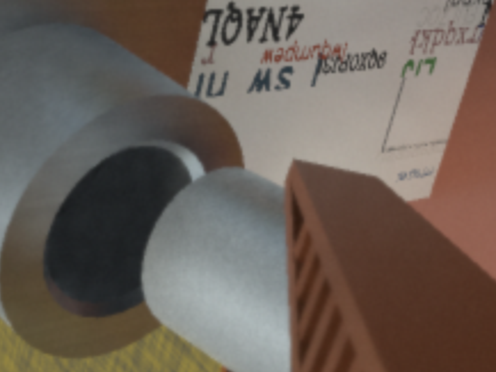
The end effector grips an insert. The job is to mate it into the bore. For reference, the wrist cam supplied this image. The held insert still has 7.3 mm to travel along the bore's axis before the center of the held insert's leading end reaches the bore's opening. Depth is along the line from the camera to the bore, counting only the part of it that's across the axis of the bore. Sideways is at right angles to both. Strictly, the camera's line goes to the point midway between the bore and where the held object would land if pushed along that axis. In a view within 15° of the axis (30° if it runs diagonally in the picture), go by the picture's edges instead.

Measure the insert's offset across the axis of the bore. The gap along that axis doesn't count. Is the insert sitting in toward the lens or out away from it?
out

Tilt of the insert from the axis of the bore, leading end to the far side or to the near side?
far side

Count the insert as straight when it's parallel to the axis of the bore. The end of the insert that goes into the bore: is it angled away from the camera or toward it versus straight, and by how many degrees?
Away from the camera, 5°

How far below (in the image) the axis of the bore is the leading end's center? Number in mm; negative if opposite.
-5.3

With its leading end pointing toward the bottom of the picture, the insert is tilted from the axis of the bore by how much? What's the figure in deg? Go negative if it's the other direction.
6

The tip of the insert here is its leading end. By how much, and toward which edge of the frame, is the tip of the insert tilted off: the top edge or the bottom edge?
6° toward the bottom edge
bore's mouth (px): [129, 231]
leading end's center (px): [212, 250]
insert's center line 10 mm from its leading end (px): [261, 278]
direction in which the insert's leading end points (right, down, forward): [-0.60, -0.32, 0.73]
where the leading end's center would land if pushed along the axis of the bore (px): [181, 225]
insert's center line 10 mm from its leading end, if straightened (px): [259, 287]
